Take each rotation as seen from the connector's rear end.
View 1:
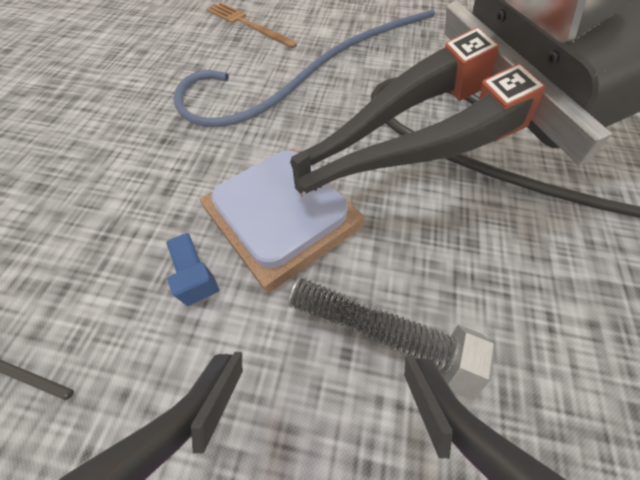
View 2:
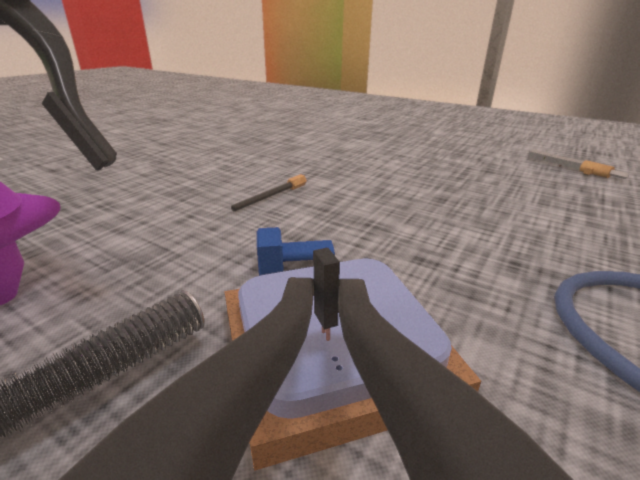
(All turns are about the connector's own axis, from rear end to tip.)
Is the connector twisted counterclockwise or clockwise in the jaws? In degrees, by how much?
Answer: counterclockwise, 23°

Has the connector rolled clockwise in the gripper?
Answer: no
